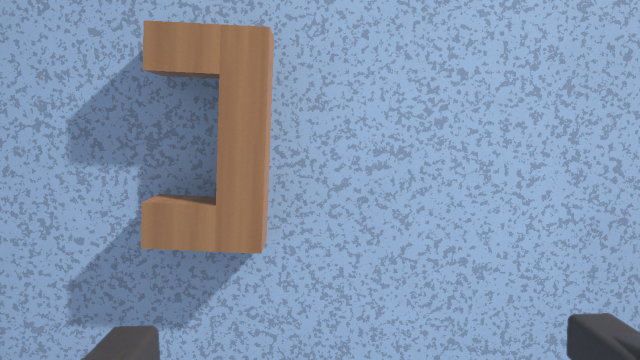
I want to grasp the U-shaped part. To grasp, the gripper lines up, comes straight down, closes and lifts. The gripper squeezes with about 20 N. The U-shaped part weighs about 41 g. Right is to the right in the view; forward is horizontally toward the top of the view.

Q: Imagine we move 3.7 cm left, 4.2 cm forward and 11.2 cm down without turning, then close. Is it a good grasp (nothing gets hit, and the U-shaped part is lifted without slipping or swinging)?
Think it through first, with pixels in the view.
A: Open fingertips: (146, 137) and (353, 132)
Their height above the table: 1.1 cm
Way in: clear.
The fingers overlap it by 1.3 cm from their tips.
Width at the pads: 1.8 cm
Once gripped, the pads press on it head-on.
Weight: about 41 g
Center of mass: (222, 139), 1.0 cm horizontally from the middle of where it's gripped
The pads can hold that.
Answer: Yes
